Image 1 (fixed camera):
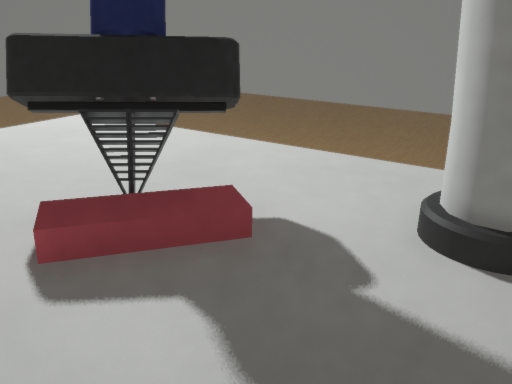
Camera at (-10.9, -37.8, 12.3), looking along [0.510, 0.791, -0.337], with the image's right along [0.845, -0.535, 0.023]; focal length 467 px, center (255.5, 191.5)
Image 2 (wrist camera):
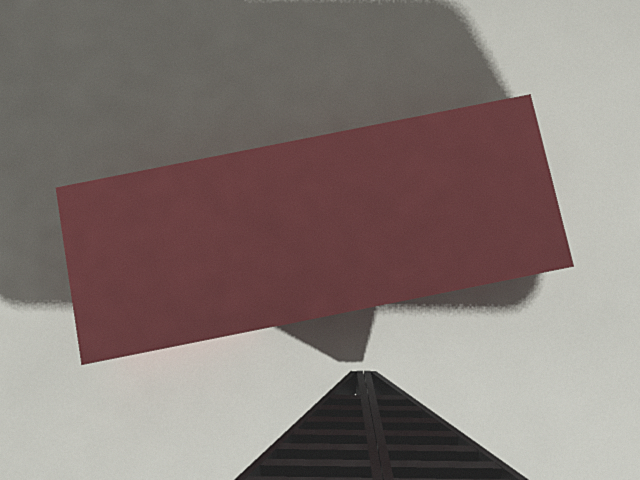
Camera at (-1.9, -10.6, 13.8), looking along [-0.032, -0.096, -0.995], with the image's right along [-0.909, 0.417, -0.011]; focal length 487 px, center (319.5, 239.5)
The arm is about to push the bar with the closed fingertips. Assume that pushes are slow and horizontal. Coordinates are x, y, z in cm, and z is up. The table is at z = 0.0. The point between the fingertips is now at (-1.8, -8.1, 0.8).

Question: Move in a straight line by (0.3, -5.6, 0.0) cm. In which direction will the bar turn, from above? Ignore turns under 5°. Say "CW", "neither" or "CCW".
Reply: CW

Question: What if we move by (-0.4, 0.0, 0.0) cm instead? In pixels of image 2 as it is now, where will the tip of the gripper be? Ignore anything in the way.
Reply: (375, 376)
